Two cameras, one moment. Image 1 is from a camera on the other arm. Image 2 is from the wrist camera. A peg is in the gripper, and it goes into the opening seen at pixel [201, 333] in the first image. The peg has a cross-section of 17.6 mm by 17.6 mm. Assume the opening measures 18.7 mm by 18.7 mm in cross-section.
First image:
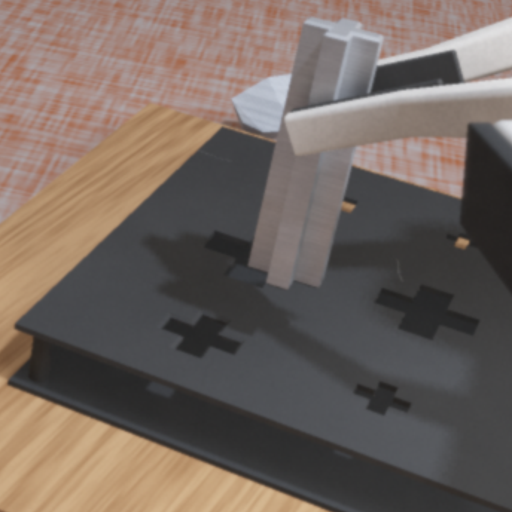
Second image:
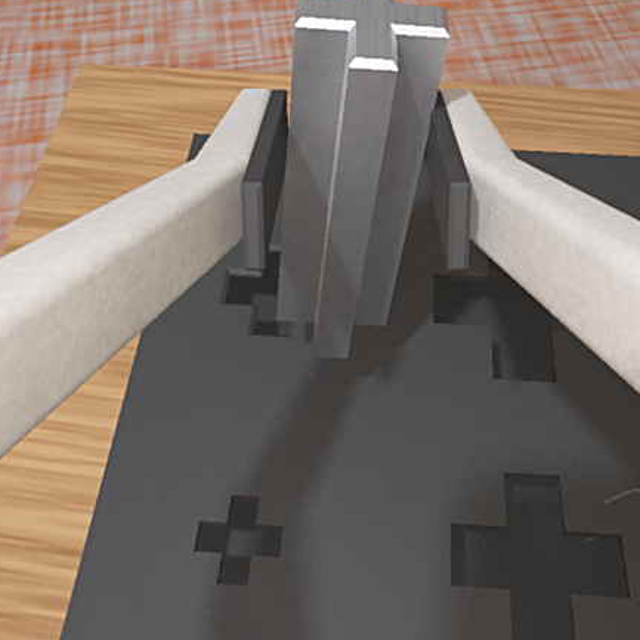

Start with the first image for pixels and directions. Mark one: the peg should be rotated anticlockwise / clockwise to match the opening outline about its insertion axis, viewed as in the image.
clockwise
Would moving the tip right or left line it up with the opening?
left
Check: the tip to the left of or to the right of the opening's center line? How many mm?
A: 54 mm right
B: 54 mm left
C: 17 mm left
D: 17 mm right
D
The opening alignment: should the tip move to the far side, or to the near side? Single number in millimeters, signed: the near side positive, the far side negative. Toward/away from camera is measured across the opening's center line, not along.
8
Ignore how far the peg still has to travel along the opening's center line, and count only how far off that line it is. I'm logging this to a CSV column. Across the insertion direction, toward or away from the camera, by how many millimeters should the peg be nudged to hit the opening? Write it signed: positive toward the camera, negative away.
8
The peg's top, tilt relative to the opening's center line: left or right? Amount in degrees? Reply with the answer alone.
right, 1 deg
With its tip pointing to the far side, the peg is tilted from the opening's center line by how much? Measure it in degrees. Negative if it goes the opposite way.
-5
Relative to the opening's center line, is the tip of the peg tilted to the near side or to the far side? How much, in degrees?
near side, 5 deg
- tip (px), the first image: x=285, y=275
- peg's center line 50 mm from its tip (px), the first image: x=331, y=80
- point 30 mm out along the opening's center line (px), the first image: x=221, y=225
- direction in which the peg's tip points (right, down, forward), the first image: [-0.16, 0.92, 0.36]
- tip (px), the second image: x=331, y=311
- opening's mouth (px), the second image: x=276, y=288
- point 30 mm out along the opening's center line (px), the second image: x=266, y=184
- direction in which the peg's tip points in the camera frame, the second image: [-0.10, 0.70, 0.71]
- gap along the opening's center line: 16 mm
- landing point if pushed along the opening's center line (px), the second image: x=332, y=361
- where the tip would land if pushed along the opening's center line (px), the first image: x=273, y=330
